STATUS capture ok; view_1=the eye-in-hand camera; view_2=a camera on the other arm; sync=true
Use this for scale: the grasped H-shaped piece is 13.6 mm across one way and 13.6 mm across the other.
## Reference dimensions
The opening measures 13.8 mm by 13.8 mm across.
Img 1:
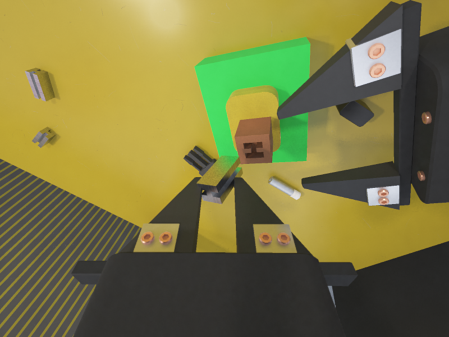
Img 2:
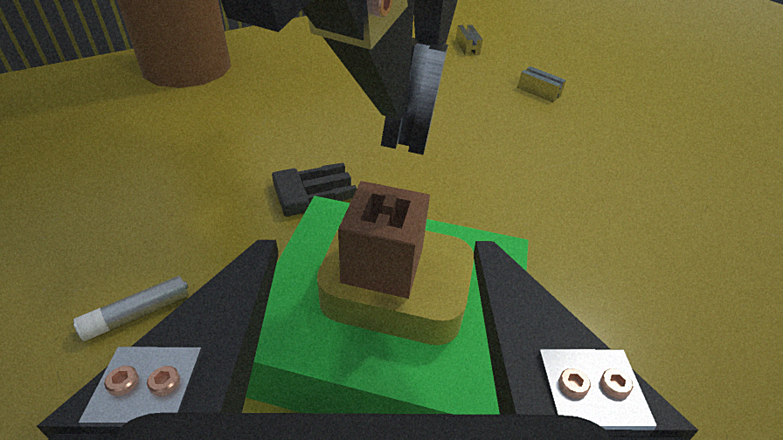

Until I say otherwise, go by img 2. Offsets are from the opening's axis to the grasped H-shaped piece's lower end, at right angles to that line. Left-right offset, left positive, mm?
-4.6 mm
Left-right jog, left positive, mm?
4.6 mm
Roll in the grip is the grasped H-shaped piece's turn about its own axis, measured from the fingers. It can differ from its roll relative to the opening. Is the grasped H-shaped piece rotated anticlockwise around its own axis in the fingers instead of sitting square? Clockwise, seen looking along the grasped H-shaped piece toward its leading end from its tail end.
yes
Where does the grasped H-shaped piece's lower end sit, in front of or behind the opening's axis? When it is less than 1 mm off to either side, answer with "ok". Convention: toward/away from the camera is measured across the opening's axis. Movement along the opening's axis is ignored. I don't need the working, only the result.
behind
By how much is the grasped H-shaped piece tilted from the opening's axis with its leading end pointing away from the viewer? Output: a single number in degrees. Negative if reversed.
-15
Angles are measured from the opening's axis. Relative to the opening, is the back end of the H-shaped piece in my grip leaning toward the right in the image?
Yes
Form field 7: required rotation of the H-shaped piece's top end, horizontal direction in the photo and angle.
Left, 6°
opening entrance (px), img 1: [253, 150]
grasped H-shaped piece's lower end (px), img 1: [232, 164]
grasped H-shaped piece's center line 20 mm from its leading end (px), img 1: [218, 182]
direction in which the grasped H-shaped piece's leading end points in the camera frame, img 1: [0.46, -0.57, 0.68]
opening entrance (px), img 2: [386, 210]
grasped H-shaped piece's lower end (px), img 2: [404, 143]
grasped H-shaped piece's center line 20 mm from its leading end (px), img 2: [416, 81]
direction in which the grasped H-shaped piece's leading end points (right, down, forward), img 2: [-0.17, 0.85, 0.49]
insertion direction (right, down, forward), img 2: [-0.04, 0.72, 0.70]
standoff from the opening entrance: 18.8 mm
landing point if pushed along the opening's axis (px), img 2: [401, 187]
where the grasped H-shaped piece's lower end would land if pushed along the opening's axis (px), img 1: [236, 149]
